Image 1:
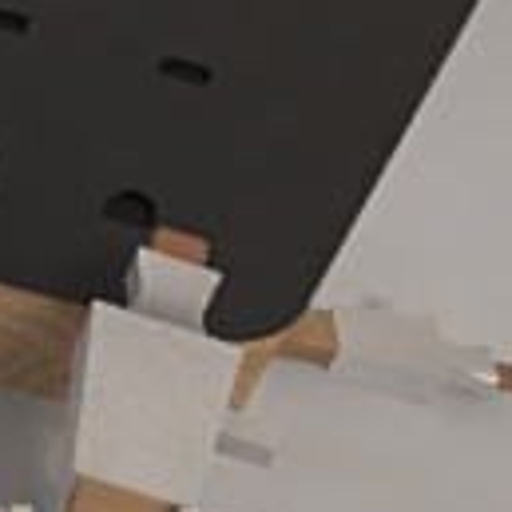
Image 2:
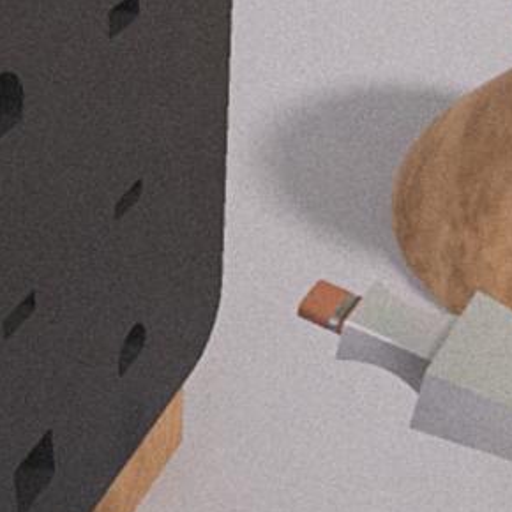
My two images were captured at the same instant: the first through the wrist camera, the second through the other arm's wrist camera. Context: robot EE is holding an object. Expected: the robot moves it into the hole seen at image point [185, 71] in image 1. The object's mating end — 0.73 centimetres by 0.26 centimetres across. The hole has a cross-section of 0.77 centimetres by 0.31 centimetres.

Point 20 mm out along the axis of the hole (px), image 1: [180, 155]
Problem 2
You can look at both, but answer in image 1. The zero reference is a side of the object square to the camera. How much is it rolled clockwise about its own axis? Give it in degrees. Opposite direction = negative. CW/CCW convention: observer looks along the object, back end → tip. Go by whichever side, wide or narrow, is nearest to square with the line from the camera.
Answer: 9
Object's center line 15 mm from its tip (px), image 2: [412, 343]
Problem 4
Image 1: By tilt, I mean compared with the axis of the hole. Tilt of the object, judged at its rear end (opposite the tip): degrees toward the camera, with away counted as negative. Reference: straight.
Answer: -4°
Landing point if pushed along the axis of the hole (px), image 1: [185, 134]
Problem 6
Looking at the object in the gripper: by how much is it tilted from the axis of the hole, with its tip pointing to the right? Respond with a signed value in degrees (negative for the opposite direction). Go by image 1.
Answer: 6
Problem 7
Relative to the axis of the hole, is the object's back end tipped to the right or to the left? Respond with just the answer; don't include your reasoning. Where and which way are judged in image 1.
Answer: Left
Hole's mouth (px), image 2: [128, 199]
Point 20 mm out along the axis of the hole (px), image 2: [272, 241]
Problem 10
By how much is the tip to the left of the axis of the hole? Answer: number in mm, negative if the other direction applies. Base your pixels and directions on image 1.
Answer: -0.5
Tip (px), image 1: [180, 241]
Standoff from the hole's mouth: 24.3 mm
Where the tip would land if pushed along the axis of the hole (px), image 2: [141, 247]
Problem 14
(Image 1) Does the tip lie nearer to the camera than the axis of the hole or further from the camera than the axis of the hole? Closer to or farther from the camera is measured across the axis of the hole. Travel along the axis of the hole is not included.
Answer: Further
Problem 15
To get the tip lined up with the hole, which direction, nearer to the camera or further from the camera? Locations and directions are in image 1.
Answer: Nearer
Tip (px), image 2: [308, 297]
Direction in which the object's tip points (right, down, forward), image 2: [-0.89, -0.39, 0.22]
